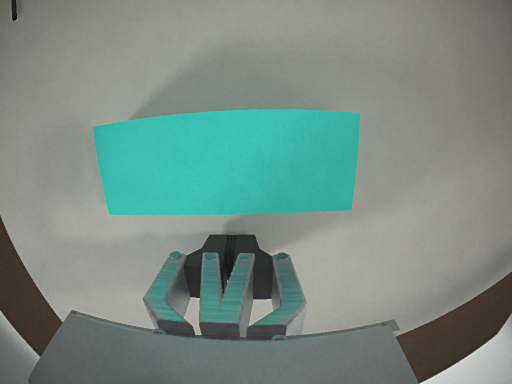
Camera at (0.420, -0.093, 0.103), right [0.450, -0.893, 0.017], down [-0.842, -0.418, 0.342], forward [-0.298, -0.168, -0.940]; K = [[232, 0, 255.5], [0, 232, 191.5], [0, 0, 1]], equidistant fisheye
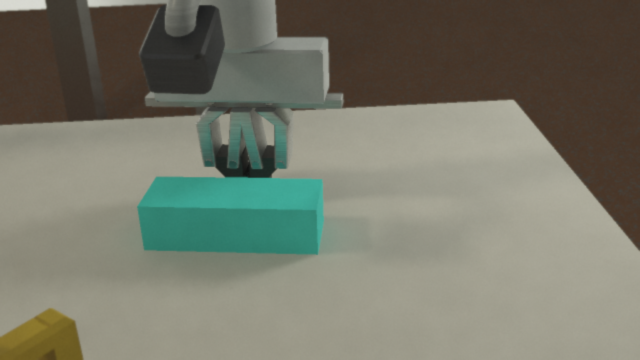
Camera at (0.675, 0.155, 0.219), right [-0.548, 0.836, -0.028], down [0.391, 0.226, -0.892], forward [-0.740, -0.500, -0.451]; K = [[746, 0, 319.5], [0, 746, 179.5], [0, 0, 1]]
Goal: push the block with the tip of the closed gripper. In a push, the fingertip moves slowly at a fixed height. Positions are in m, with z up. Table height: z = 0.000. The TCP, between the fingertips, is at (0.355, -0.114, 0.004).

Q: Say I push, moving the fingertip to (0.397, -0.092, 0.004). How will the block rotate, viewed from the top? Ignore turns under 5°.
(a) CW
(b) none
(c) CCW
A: b
